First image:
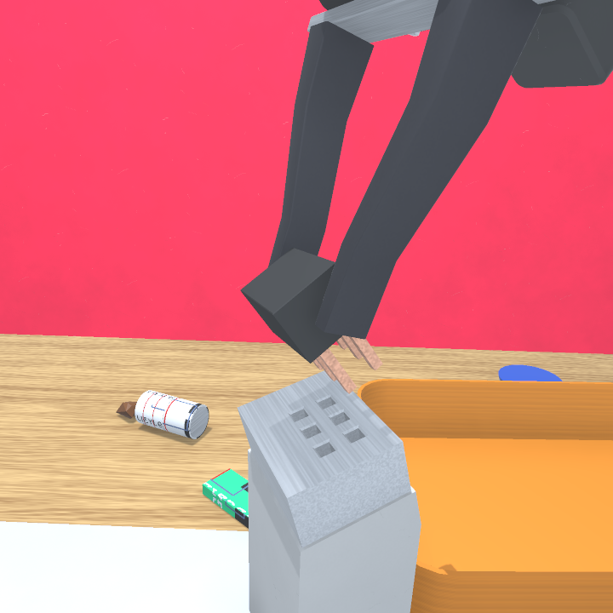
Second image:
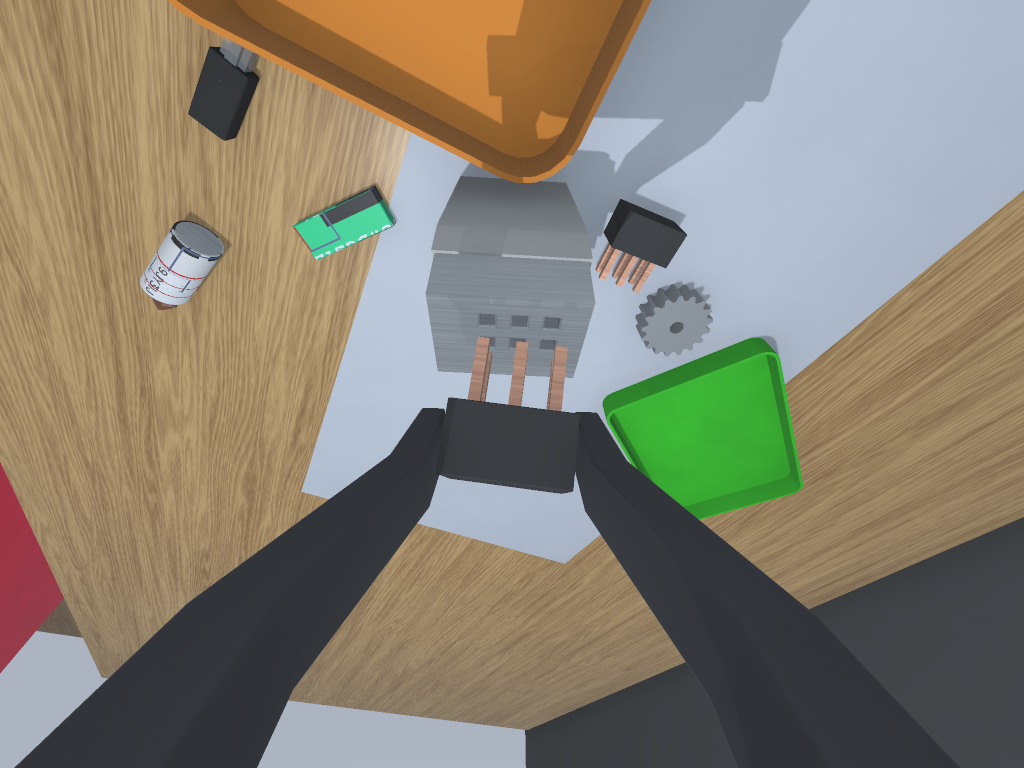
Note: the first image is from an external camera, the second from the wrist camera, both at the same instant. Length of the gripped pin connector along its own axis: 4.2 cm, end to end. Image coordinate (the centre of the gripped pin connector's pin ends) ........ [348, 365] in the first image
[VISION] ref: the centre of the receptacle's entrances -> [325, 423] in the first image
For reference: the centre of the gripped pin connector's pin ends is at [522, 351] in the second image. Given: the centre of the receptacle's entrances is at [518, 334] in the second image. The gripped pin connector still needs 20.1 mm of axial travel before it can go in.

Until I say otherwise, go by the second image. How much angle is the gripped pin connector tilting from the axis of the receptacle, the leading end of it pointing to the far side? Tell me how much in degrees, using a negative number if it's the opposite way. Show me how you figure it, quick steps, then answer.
If it were straight, the gripped pin connector would be seen about 49° from end-on
It's seen about 69° from end-on
Its back end leans 69 - 49 = 20° to the far side, so its leading end points to the near side
So: -20
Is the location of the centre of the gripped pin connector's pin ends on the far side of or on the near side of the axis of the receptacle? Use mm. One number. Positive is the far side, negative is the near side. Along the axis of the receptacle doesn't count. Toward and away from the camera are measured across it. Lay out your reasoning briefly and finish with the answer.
The second image: leading end at [522, 351], receptacle at [518, 334]
The first image: leading end at [348, 365], receptacle at [325, 423]
Let g be the gap along the axis, d the offset away from the second image's camera, and s the offset to the right in the second image
s ≈ 1.4 mm
In the second image it looks 5.5 mm out along the axis: 0.73 g + 0.69 d = 5.5
In the first image it looks 17.9 mm out along the axis: 0.79 g - 0.21 d - 0.57 s = 17.9
Solving: g = 20.1 mm, d = -13.3 mm
So: -13.3
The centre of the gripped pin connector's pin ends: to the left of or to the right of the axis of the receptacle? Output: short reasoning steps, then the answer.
Leading end at [522, 351], receptacle at [518, 334]
Gap along the axis ≈ 20.1 mm
Pushed straight in, it lands at [522, 308]
Its miss has a component of 3.7 px right
Scale that way ≈ 2.72 px/mm
Offset = 3.7 / 2.72 = 1.4 mm
So: right
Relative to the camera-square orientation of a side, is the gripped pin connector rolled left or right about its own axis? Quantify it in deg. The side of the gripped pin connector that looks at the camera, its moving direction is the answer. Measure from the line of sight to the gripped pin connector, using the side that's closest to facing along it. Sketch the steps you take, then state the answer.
Across its leading end, its midline runs from [480, 346] to [564, 356]
Square to the camera, that would run from [480, 345] to [564, 356]
So it's rolled about 2° left
So: 2° left
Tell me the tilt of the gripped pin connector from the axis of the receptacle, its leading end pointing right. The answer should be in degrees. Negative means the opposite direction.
7
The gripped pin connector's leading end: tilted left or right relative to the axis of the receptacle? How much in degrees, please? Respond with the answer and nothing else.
7° right
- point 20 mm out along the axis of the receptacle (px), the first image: [314, 379]
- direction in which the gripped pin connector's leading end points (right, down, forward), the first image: [0.53, 0.74, 0.41]
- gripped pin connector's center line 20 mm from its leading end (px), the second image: [514, 411]
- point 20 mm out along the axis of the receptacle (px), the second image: [518, 375]
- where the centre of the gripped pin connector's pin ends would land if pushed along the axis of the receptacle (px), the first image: [357, 409]
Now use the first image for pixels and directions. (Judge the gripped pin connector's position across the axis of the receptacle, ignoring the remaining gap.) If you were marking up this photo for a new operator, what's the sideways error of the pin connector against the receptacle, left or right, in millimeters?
Right, 12.8 mm
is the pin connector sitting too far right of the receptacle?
yes
